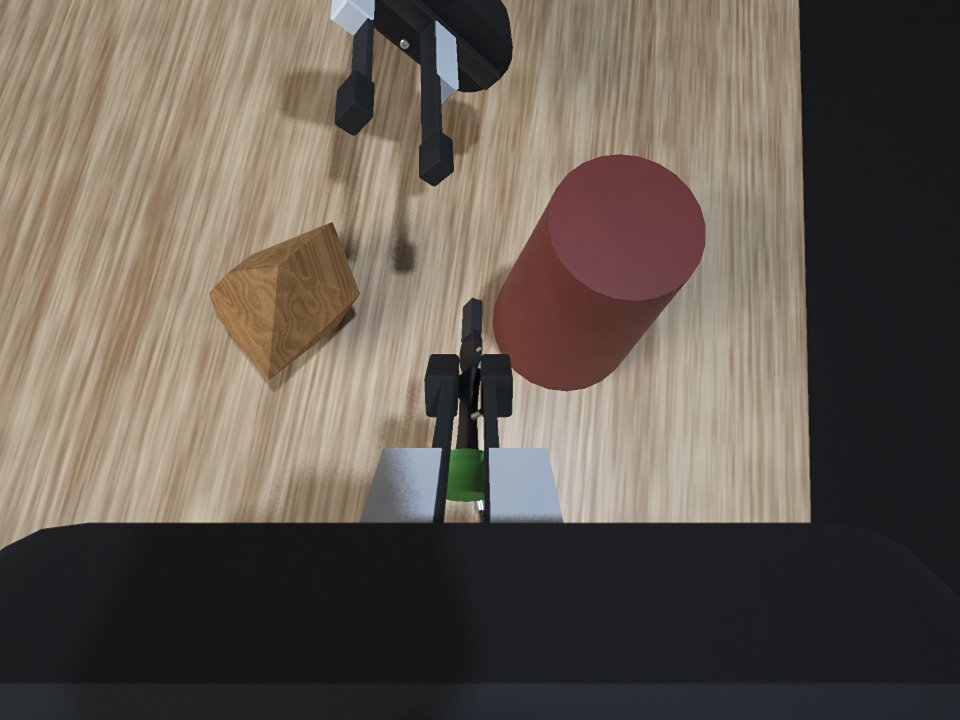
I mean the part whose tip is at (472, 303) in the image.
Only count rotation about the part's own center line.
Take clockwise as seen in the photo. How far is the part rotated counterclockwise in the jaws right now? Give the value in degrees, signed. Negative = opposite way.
-28

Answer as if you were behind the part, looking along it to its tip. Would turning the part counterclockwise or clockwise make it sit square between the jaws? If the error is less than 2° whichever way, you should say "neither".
counterclockwise
